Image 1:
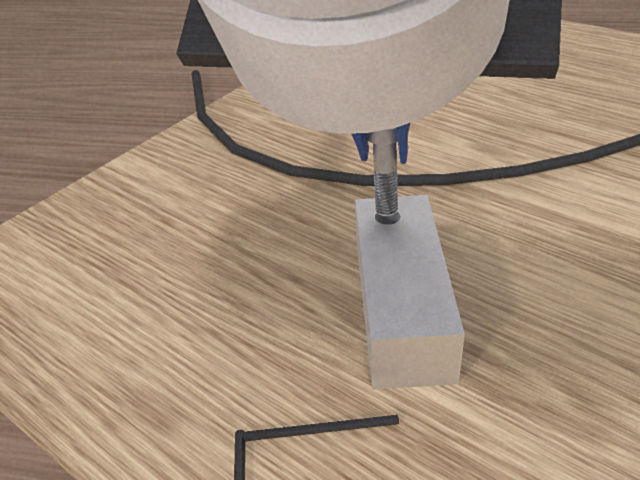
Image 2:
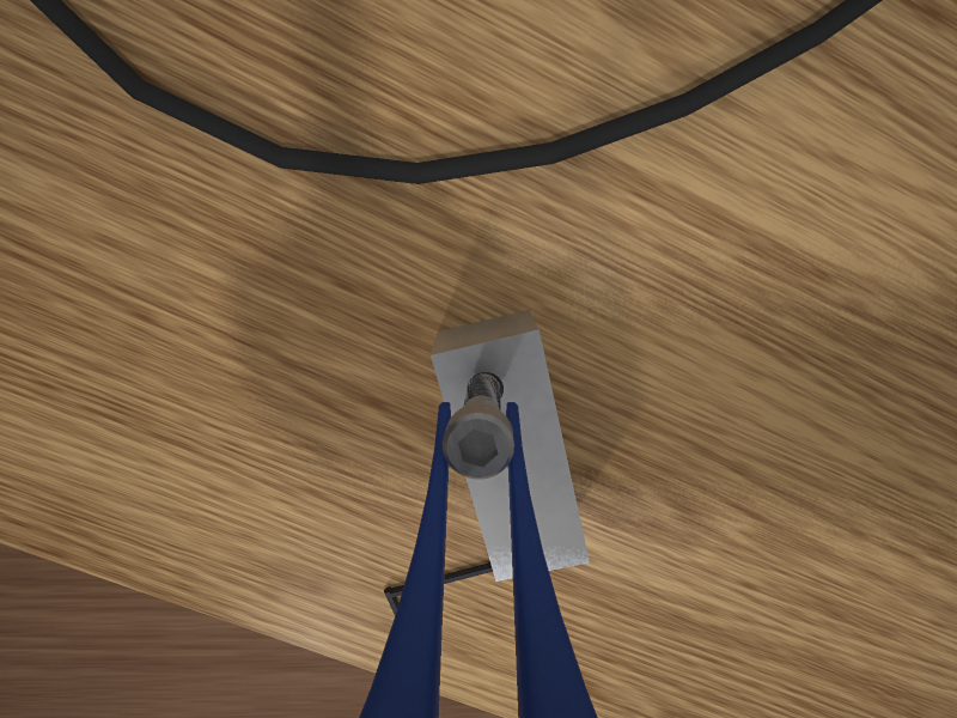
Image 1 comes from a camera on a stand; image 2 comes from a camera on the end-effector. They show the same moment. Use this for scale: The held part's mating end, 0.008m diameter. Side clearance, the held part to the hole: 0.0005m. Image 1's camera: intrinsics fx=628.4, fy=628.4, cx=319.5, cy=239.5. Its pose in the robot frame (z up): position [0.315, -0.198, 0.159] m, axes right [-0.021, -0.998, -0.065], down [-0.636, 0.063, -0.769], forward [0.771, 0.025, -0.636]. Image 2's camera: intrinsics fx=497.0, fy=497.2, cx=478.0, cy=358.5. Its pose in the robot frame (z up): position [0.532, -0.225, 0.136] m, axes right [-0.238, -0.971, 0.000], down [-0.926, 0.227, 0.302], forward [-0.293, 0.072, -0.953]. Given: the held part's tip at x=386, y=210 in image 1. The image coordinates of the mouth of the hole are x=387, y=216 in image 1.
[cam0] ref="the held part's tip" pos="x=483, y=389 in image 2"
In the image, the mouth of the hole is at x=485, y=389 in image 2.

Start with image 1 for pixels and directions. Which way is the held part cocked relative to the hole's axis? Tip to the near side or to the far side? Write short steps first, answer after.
Tip at x=386, y=210
30 mm back along its center line: x=384, y=132
If it were straight, that would be at x=387, y=135
The difference has a component of 3.4 px to the far side
At about 1.59 px/mm, that's 3.4 / 1.59 = 2.1 mm
Its rear end leans asin(2.1 / 30) = 4° that way, so its tip points to the near side
Final answer: Near side
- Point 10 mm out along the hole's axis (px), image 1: x=387, y=193
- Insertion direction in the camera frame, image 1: [0.06, 0.77, 0.64]
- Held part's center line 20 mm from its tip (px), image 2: x=480, y=418
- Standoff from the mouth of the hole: 2.1 mm
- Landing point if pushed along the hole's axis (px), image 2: x=483, y=386
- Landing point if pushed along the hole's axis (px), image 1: x=386, y=215
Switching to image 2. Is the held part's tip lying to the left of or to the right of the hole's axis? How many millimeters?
0.4 mm left
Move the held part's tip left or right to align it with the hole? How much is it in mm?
0.4 mm right
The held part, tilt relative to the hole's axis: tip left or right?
Right
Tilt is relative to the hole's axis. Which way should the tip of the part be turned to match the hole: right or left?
Left
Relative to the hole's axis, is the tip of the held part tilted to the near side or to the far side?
Far side
